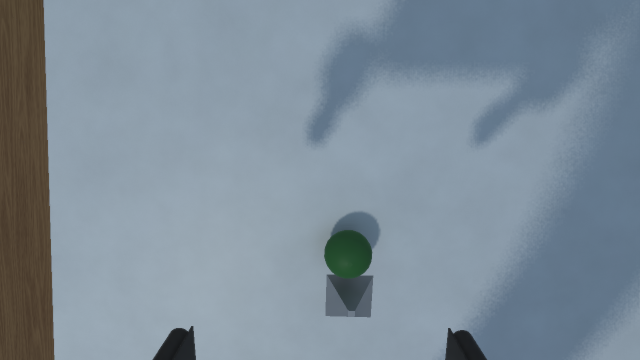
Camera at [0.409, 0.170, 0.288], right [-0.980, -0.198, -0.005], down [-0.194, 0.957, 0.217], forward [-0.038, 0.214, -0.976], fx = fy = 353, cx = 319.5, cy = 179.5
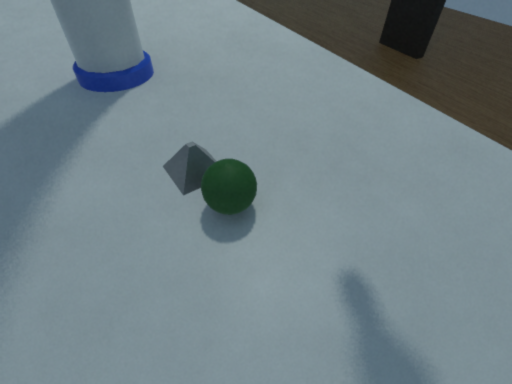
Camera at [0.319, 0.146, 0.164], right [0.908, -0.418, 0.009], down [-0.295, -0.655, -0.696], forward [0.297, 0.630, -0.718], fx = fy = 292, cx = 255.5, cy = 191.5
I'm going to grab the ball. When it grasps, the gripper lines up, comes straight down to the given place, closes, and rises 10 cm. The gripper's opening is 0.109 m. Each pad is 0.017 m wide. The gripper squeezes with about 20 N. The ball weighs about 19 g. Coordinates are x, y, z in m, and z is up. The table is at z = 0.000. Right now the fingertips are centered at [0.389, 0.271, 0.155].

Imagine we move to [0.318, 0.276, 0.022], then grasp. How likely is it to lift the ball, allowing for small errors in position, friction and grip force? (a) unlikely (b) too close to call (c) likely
a
